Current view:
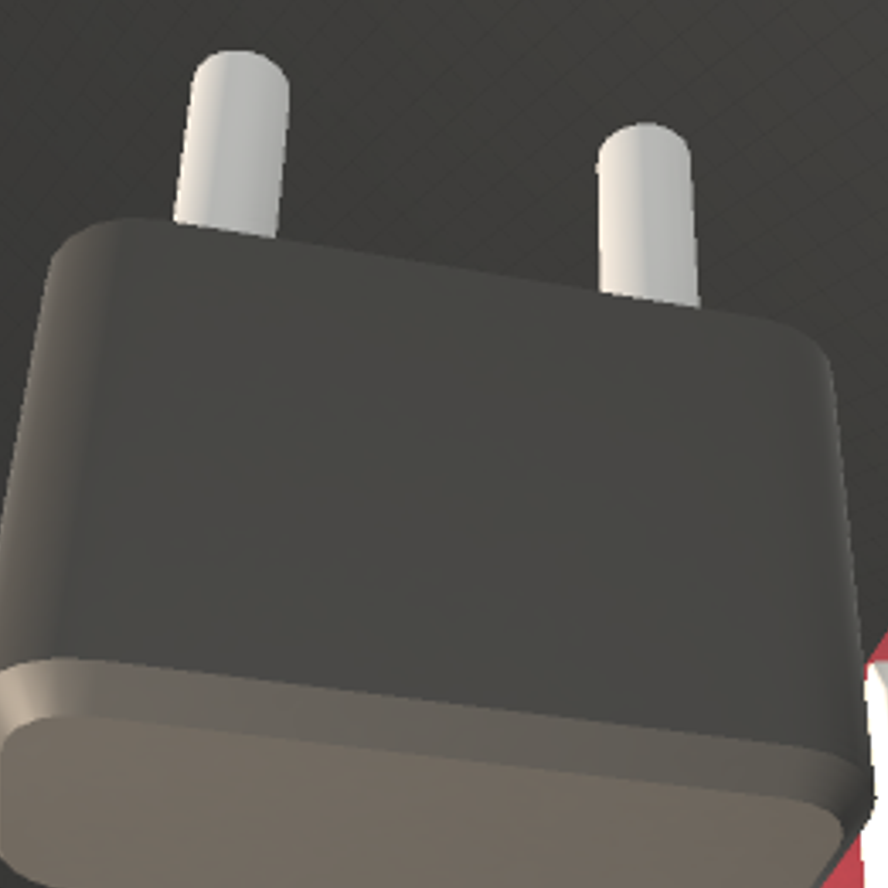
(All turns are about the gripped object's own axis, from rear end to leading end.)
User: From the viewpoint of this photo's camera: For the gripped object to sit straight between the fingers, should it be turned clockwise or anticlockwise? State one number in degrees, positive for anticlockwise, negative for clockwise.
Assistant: 13
